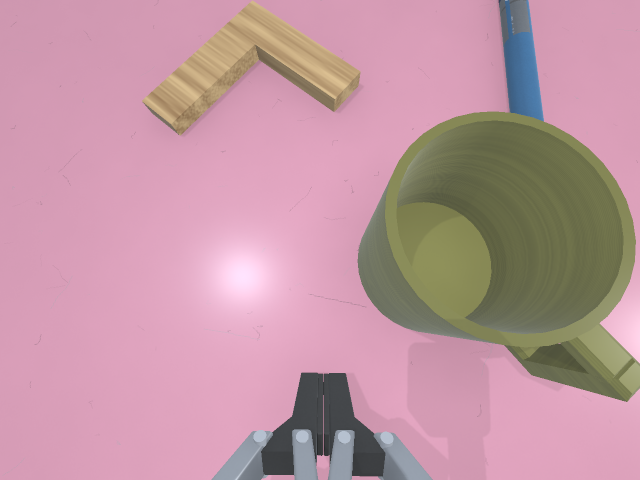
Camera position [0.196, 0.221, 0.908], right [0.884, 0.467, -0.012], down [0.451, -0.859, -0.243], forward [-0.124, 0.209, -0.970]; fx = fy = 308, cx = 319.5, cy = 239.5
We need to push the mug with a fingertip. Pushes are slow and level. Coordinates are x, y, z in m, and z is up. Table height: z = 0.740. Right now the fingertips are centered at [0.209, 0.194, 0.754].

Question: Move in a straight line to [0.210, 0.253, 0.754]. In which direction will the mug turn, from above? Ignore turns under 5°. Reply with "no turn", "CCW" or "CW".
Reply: CW
